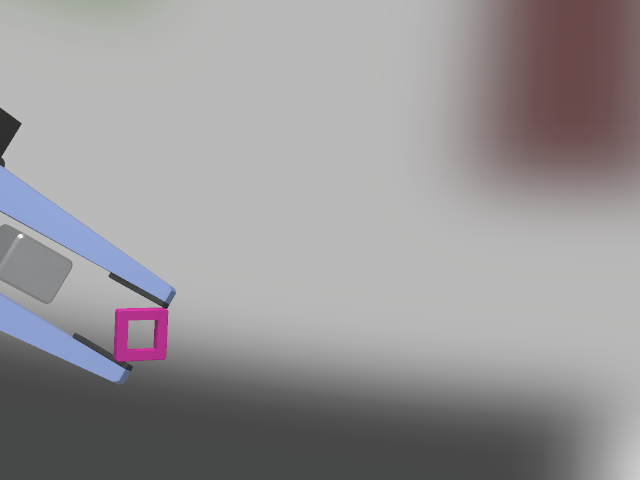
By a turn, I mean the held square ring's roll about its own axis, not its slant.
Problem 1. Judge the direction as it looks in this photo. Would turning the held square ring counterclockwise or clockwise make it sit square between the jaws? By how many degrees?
Clockwise, 29 degrees
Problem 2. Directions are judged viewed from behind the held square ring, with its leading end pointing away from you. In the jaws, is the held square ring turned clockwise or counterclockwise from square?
Clockwise
